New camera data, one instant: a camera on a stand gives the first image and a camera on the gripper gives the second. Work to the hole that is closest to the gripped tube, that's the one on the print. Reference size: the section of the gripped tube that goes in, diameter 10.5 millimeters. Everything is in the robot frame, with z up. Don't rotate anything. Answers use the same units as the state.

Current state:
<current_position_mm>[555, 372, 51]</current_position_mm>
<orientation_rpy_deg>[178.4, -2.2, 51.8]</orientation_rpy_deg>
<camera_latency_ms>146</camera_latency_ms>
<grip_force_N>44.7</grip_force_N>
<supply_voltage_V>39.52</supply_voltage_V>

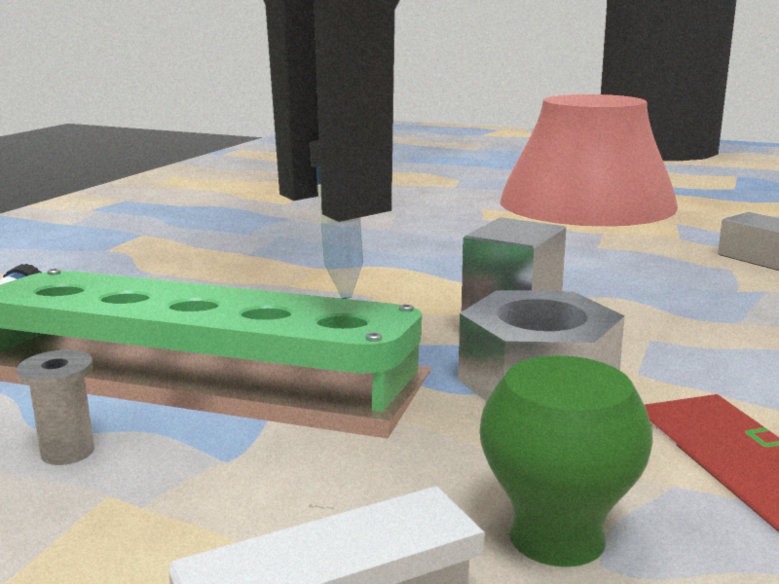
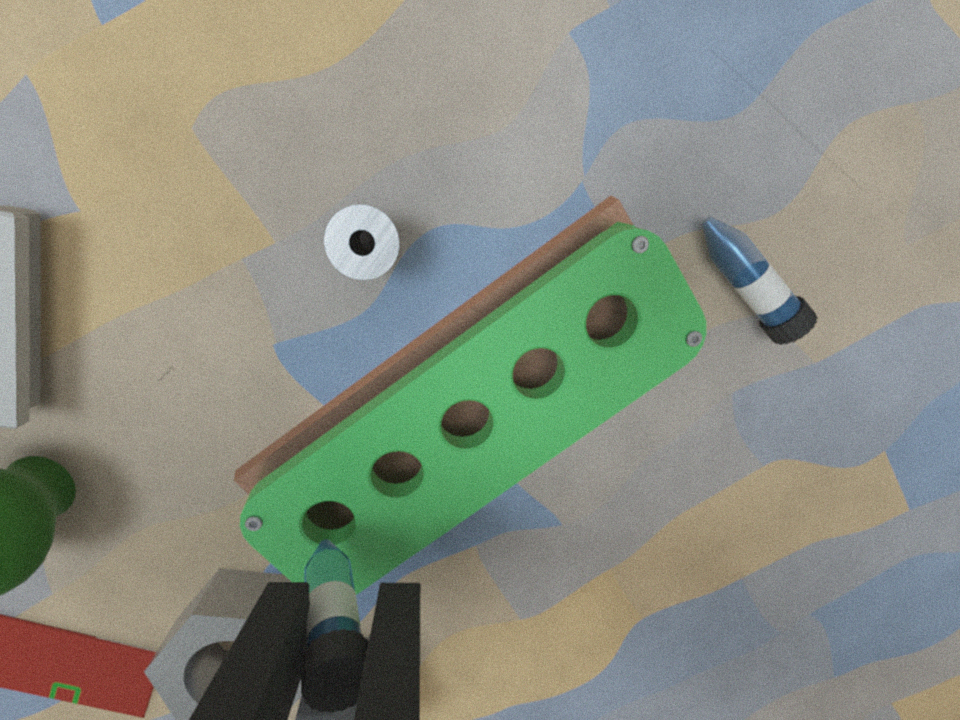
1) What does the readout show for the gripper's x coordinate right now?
555 mm
